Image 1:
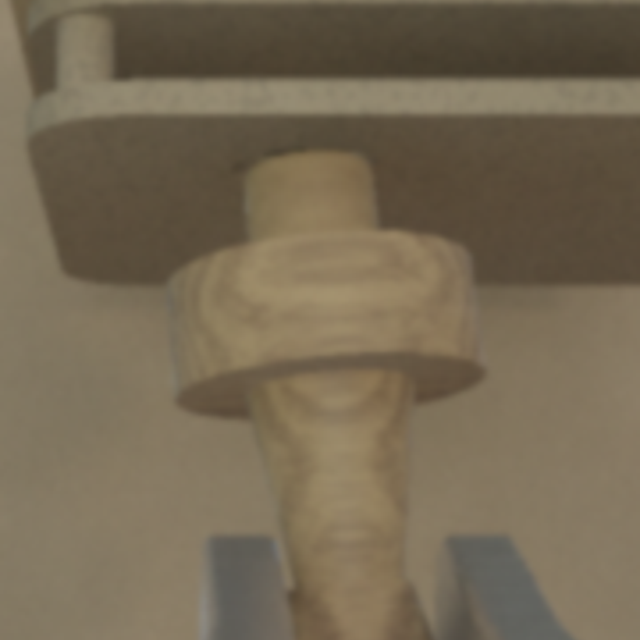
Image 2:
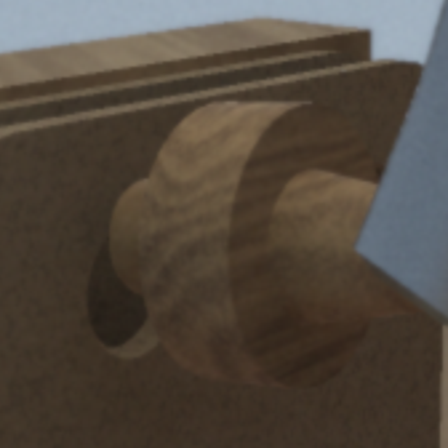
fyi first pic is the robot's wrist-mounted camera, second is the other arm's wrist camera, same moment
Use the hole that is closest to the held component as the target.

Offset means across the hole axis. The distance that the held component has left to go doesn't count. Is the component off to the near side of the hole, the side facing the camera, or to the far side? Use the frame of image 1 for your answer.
near
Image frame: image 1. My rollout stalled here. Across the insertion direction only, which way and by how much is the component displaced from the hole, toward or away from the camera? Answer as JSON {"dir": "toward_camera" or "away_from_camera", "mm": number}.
{"dir": "toward_camera", "mm": 6}
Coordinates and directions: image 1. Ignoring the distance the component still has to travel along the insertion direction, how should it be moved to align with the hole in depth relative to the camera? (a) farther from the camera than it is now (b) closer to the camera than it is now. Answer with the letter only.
a
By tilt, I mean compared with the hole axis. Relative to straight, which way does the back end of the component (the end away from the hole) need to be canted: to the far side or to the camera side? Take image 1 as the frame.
Far side
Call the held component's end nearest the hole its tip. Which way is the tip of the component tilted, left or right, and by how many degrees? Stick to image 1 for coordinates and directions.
Left, 4 degrees
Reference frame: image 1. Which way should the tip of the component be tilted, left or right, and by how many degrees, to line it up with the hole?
Right, 4 degrees
